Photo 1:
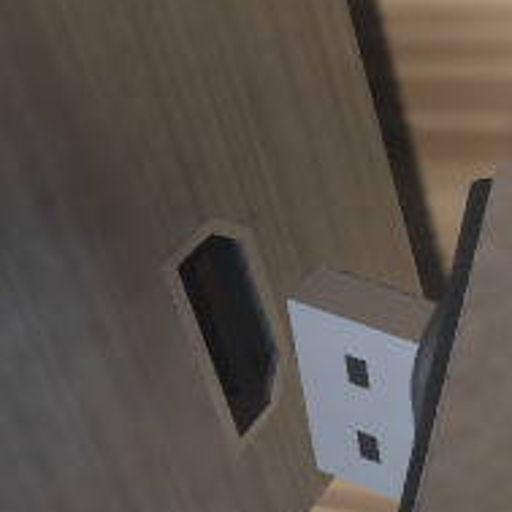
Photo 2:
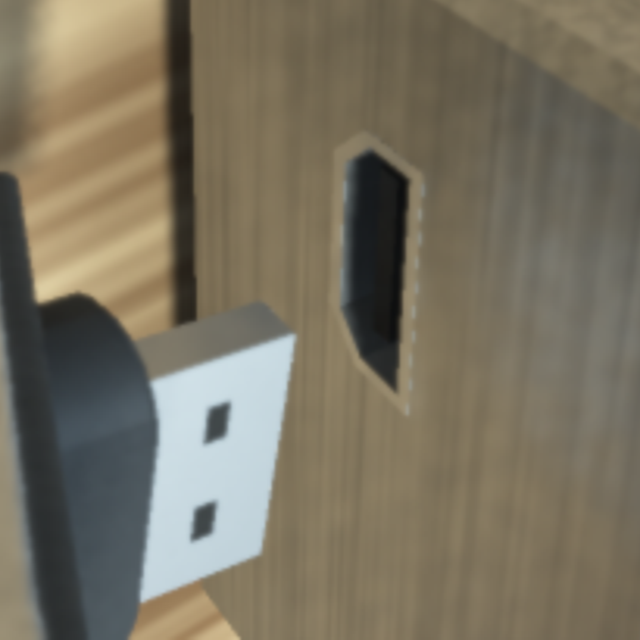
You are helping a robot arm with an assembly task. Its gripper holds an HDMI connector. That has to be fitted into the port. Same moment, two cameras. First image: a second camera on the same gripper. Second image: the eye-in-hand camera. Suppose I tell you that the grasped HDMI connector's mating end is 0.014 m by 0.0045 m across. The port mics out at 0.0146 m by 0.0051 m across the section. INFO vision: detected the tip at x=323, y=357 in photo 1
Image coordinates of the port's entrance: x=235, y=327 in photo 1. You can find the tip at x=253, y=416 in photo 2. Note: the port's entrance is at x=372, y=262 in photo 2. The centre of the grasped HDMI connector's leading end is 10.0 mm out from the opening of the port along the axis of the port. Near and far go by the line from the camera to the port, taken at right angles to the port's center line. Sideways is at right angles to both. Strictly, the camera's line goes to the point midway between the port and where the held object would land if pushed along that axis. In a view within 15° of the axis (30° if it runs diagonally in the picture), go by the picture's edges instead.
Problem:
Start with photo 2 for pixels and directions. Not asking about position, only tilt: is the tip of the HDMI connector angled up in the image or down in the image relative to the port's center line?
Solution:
Down
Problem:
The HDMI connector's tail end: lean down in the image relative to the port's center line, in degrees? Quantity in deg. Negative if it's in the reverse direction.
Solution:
-4
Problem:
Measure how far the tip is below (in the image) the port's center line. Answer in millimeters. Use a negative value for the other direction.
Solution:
5
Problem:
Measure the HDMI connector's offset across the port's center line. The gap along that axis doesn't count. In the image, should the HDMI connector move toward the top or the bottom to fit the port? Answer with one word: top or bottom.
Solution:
top
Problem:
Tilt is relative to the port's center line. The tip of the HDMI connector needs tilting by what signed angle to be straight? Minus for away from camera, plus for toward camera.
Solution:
+7°
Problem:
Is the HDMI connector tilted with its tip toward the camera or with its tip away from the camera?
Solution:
It's tilted 7° with its tip away from the camera.
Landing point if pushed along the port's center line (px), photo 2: x=410, y=345
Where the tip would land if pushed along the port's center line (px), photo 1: x=186, y=327
